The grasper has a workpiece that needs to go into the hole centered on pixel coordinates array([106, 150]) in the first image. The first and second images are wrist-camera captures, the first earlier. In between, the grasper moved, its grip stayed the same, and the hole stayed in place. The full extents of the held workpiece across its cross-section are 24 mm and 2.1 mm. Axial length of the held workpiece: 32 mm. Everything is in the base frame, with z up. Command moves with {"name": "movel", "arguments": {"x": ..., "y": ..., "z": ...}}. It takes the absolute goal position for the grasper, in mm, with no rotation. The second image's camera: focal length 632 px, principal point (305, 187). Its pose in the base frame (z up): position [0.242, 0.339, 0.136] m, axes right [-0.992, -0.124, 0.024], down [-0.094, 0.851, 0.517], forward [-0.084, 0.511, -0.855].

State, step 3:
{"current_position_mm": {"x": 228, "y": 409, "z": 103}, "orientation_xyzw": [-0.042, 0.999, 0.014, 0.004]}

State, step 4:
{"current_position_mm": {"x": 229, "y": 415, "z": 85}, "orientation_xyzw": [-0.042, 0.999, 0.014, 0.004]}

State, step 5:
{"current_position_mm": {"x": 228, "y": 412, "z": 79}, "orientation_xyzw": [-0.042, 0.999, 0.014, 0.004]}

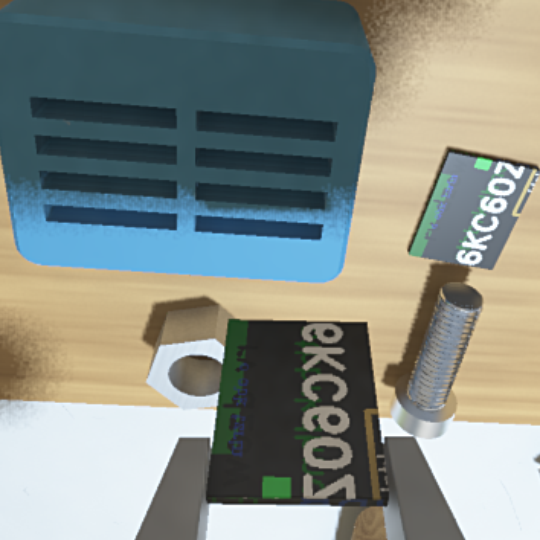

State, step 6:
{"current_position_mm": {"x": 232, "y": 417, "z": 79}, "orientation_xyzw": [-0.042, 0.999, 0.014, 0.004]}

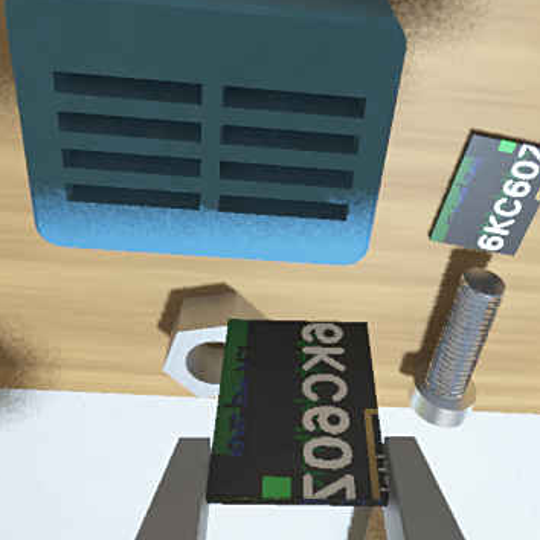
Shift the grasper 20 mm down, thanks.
{"name": "movel", "arguments": {"x": 232, "y": 417, "z": 59}}

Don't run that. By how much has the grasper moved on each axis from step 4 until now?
{"x": 3, "y": 2, "z": -6}
